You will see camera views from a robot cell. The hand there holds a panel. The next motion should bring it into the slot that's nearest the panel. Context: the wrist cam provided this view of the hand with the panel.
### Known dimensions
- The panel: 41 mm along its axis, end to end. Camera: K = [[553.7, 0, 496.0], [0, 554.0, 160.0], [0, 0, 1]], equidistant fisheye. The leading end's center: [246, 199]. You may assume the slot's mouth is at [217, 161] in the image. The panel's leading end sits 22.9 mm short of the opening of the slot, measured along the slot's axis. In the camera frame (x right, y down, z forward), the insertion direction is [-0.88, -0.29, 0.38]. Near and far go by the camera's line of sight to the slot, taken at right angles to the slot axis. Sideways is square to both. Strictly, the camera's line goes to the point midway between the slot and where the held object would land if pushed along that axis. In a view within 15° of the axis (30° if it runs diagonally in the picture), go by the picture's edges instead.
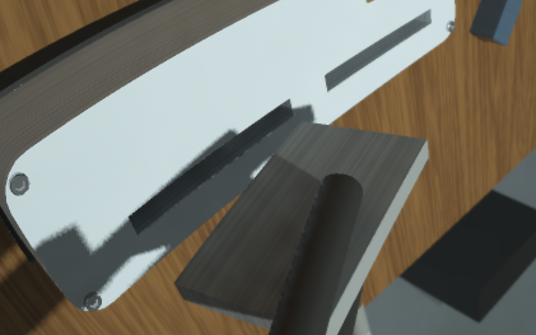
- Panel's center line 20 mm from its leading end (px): [308, 213]
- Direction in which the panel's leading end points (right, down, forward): [-0.97, -0.15, 0.18]
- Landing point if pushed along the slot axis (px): [199, 174]
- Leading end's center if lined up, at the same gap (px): [265, 185]

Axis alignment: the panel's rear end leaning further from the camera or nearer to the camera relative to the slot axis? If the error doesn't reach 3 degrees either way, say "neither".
Further

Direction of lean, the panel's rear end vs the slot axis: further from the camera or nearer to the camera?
Further

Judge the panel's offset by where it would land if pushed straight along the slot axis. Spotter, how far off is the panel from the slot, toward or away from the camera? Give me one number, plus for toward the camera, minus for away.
+4.4 mm

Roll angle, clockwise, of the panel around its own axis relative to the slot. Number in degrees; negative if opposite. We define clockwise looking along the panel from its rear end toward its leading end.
-1

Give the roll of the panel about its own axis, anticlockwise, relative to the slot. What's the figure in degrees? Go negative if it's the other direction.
1

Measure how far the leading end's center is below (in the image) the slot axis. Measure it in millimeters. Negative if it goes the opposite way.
6.0

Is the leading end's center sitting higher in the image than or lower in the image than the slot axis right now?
Lower

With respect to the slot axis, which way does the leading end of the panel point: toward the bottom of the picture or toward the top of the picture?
Down

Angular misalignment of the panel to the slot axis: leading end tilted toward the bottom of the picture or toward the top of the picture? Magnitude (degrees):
Down, 12 degrees
